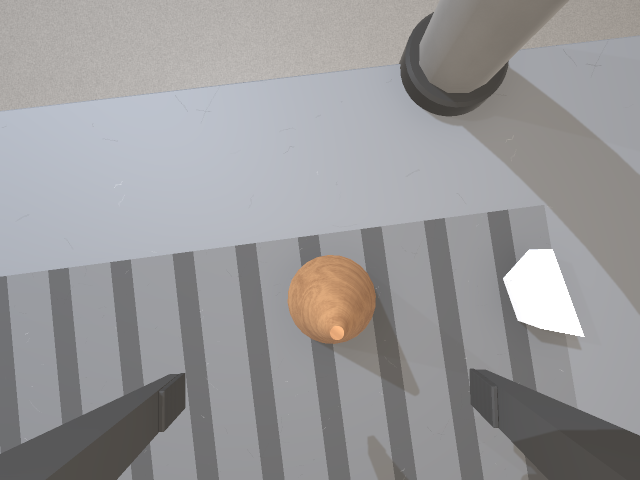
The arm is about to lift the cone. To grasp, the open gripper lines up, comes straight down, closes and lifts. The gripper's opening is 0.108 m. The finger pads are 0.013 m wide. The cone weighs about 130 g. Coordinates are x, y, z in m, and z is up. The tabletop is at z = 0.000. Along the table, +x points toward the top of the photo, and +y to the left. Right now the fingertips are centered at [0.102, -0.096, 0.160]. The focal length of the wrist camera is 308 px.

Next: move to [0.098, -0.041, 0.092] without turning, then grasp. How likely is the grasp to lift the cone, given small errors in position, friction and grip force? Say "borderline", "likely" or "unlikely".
unlikely

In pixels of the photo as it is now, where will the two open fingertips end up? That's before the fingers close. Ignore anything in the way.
[145, 347] and [324, 344]

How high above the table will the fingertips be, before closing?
0.092 m
